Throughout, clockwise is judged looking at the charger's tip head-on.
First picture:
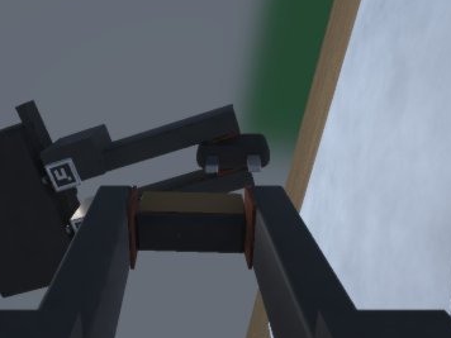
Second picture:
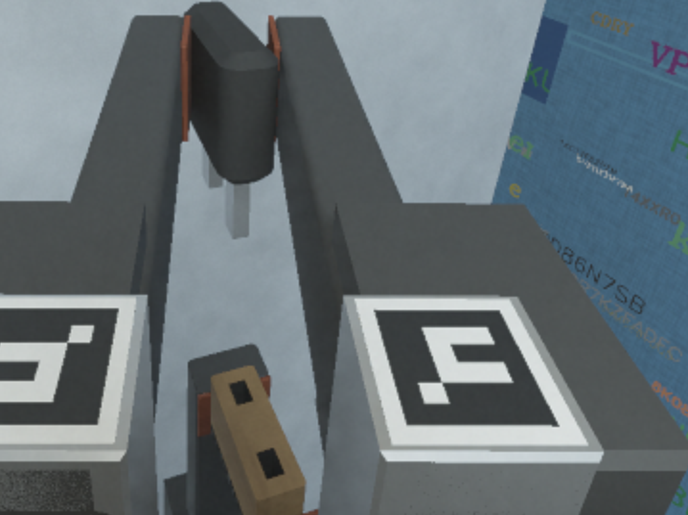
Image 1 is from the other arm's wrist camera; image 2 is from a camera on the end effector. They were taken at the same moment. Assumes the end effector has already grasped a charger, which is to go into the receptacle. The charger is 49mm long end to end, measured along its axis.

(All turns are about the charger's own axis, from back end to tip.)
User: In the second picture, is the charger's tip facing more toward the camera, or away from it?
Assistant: away
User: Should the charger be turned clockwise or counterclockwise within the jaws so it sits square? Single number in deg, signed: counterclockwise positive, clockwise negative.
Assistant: 16
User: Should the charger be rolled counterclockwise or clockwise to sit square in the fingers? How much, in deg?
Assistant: 16 degrees counterclockwise
